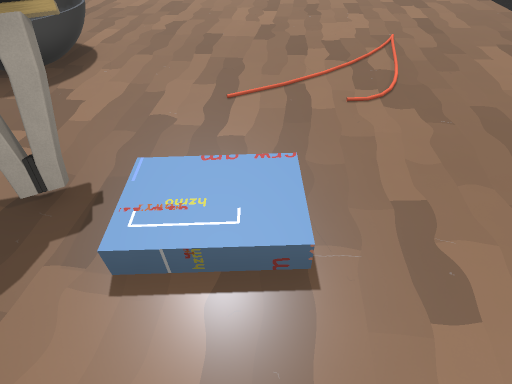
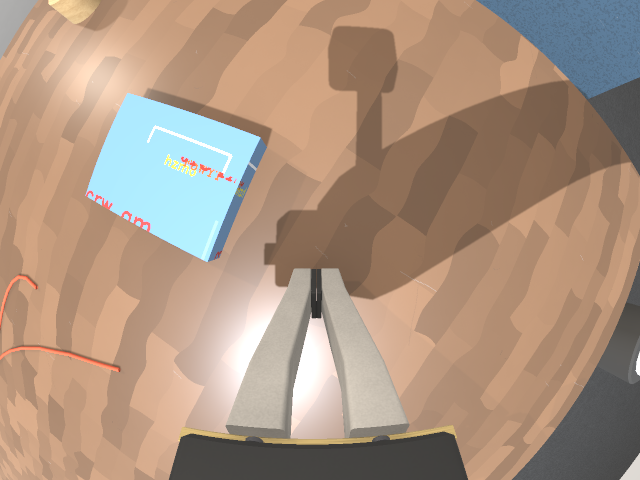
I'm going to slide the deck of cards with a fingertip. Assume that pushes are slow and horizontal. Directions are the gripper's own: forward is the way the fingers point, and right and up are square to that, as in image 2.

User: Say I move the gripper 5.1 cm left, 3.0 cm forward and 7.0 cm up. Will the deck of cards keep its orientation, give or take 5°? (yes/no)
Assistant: no

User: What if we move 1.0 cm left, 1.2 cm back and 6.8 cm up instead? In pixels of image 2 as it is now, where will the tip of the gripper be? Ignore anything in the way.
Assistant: [290, 158]

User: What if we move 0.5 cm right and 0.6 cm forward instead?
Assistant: [326, 276]

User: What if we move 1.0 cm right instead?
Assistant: [334, 281]

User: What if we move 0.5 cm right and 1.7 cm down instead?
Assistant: [324, 305]

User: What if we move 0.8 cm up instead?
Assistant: [316, 268]
